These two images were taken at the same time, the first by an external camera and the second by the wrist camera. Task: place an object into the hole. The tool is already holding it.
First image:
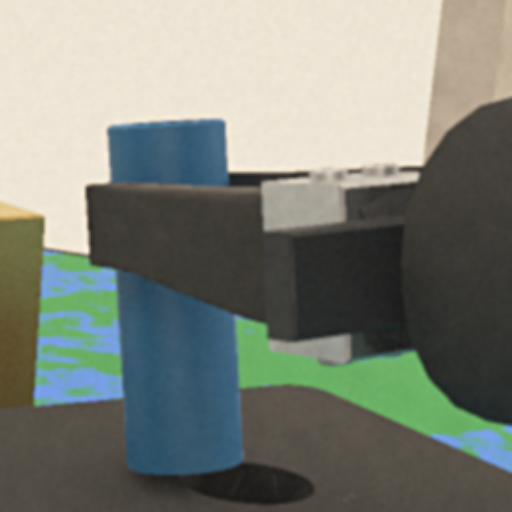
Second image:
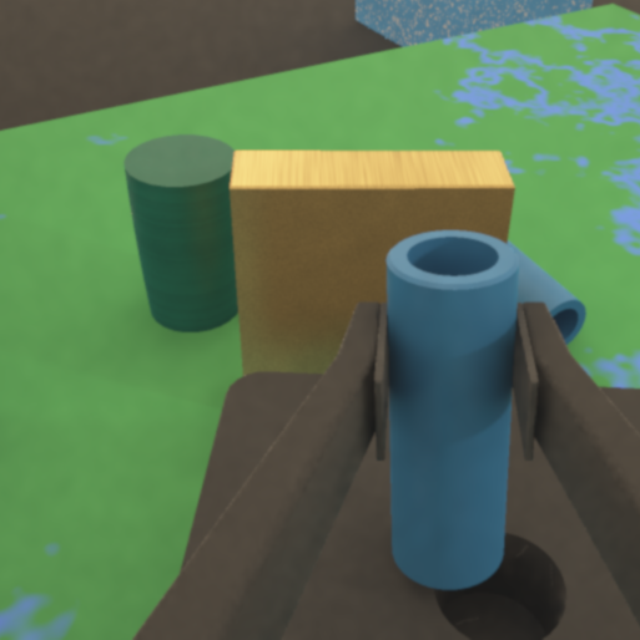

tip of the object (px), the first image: [185, 462]
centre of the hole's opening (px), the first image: [247, 482]
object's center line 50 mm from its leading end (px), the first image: [169, 186]
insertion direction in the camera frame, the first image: [-0.08, 0.96, 0.28]
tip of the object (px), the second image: [447, 546]
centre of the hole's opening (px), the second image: [500, 586]
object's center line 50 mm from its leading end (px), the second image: [451, 317]
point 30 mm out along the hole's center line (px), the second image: [520, 477]
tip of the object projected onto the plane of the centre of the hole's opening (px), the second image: [446, 556]
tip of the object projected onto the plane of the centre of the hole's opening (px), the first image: [183, 477]
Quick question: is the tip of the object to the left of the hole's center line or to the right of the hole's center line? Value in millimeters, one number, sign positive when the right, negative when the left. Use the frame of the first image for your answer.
-11.6
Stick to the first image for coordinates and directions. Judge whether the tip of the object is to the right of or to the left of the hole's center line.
left
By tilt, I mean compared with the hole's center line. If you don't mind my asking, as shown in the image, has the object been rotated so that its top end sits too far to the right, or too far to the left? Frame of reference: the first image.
Its top end sits 8° too far to the left.
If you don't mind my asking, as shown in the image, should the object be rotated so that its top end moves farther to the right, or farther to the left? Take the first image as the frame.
Its top end should move 8° farther to the right.
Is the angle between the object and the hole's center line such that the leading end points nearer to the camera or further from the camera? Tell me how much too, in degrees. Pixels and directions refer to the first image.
nearer, 5 degrees
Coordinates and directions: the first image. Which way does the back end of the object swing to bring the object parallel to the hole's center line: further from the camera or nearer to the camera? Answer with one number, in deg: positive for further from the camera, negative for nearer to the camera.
-5
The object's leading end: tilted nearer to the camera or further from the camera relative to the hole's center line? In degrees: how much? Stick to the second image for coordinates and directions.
nearer, 8 degrees
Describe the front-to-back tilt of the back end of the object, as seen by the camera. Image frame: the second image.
Leaning away from the camera
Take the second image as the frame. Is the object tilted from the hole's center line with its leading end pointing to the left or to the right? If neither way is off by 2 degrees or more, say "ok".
right
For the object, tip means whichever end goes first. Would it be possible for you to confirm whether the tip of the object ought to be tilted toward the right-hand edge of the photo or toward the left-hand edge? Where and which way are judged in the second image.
It ought to be tilted toward the left-hand edge.
